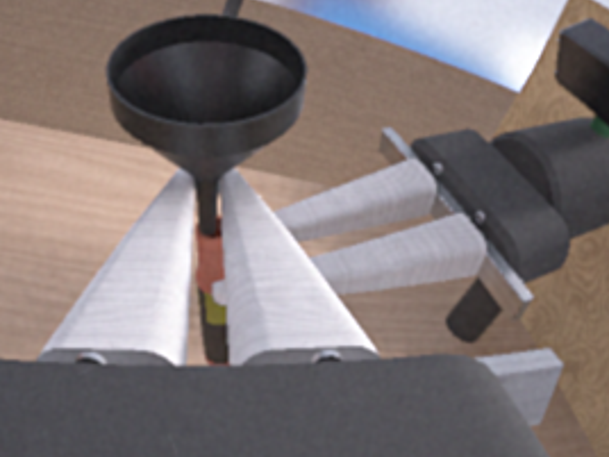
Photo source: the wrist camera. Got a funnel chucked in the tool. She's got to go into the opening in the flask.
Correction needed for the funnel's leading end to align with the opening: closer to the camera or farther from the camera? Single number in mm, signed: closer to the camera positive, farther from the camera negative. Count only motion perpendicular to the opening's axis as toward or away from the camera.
-0.4
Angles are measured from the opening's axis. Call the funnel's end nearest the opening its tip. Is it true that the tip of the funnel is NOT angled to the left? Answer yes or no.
no
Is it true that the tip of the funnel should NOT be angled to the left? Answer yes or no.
yes
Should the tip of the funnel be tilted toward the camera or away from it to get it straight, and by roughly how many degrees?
Toward the camera, 5°
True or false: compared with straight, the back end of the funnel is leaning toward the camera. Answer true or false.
true
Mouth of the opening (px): (213, 227)
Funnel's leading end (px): (207, 227)
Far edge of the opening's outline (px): (212, 217)
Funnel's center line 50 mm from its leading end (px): (206, 120)
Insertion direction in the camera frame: [0.04, 0.76, 0.65]
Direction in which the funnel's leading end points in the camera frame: [-0.01, 0.70, 0.72]
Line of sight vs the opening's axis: 45°
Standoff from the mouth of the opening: 0.5 mm
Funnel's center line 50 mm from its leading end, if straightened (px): (199, 111)
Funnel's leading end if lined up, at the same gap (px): (213, 226)
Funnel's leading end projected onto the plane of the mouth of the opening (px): (207, 228)
